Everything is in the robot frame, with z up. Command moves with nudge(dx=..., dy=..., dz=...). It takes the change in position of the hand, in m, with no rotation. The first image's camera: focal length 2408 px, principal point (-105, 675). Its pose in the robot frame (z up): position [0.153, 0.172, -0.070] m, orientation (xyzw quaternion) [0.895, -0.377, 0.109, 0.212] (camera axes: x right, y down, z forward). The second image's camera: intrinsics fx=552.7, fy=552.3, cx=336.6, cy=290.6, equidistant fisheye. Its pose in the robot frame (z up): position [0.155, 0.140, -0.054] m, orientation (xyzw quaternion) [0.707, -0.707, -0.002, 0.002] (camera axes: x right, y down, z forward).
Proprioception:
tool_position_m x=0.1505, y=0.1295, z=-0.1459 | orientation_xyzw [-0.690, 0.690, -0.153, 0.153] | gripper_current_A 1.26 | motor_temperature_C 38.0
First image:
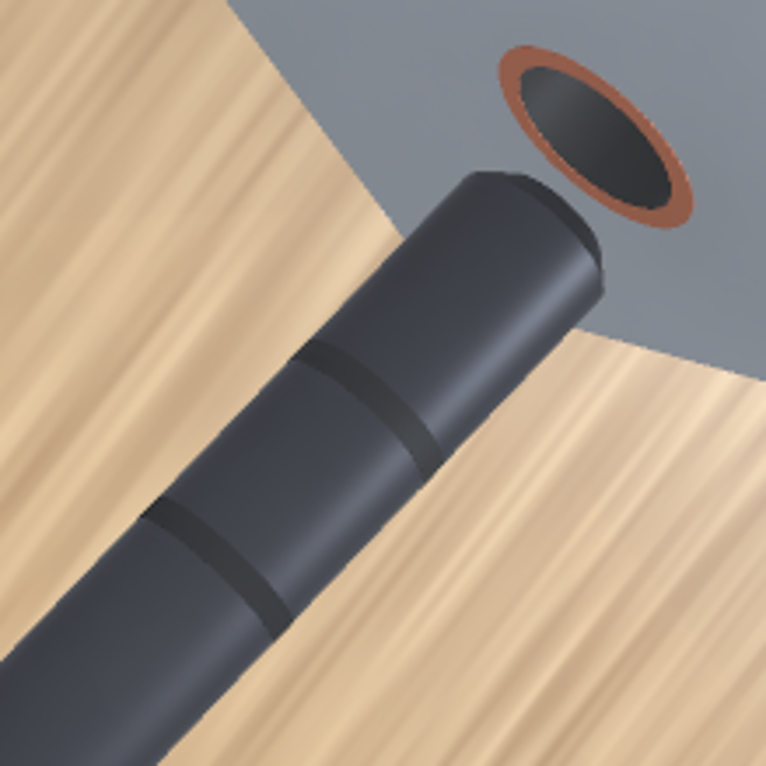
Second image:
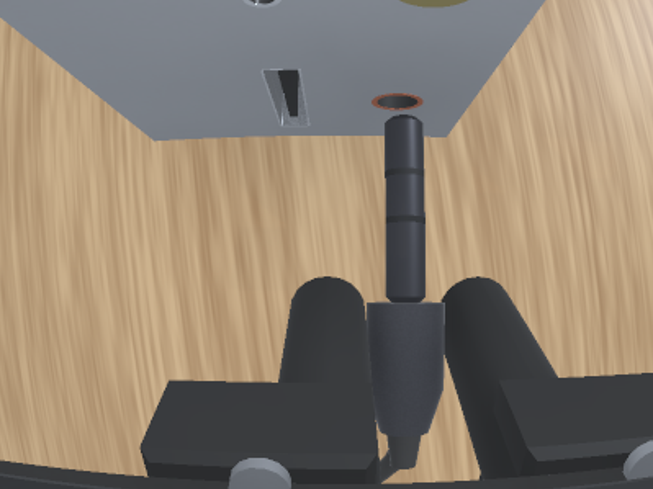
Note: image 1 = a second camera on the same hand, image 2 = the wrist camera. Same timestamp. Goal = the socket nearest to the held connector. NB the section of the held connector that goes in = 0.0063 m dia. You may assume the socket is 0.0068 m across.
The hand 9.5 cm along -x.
nudge(dx=-0.0950, dy=0.0000, dz=0.0000)
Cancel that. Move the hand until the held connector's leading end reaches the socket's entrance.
nudge(dx=0.0030, dy=0.0009, dz=-0.0001)
